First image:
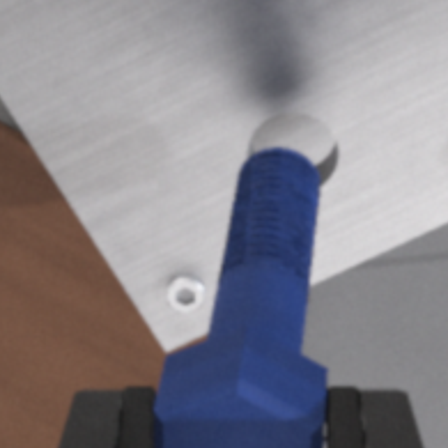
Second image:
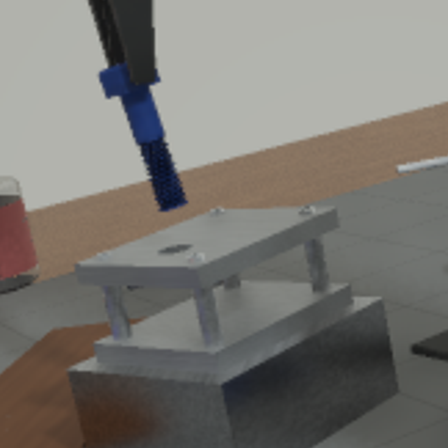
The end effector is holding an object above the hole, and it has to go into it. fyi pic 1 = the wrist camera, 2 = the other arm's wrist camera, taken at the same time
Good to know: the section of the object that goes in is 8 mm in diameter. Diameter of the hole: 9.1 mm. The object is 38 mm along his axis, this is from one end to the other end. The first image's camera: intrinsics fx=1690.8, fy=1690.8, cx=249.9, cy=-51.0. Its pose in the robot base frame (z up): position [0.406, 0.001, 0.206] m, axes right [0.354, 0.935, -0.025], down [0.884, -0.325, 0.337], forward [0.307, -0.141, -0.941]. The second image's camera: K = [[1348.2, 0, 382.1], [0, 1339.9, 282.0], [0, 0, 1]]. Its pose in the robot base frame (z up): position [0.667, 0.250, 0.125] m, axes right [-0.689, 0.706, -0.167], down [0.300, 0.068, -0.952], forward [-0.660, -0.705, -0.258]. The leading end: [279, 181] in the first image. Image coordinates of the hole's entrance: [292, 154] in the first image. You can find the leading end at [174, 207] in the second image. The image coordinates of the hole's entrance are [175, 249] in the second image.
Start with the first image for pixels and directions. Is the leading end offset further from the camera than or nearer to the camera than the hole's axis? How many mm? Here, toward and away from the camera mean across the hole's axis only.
nearer, 2 mm
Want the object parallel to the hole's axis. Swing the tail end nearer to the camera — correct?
yes
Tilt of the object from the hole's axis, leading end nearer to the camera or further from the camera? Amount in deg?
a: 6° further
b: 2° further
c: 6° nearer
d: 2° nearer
c
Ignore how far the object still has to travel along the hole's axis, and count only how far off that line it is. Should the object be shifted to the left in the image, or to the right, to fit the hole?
It should be shifted to the right.
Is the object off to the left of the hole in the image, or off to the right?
It's off to the left.
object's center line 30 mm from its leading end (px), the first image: [246, 393]
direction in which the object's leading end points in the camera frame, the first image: [0.10, -0.43, 0.90]
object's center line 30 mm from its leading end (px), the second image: [134, 92]
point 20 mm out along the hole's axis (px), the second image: [158, 172]
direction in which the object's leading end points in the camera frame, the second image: [0.29, 0.93, 0.22]
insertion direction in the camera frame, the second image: [0.17, 0.95, 0.26]
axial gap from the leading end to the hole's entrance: 10 mm
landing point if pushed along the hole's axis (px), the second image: [182, 246]
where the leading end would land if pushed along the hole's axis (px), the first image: [280, 132]
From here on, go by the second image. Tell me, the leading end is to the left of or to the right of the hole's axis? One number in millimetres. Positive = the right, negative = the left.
+2
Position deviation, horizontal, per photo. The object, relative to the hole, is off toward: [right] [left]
Right
